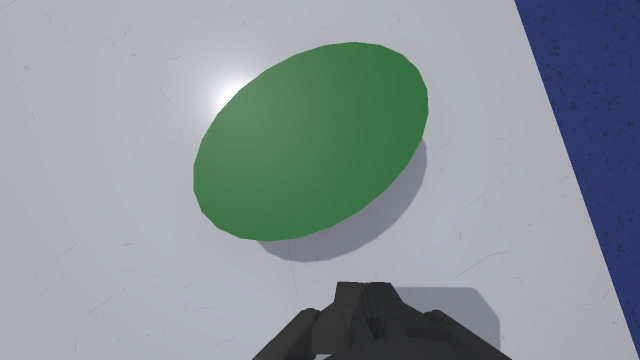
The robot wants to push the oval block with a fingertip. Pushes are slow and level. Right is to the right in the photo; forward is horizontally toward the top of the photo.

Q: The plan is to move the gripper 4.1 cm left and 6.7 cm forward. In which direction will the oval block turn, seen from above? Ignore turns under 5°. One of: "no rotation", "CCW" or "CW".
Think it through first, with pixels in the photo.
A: The push goes from [363, 293] to [272, 143].
In the photo, it goes mostly up.
The center of mass is at [313, 149].
The push's line passes left of the center of mass.
Pushing up, left of the center of mass, turns it clockwise.
Answer: CW
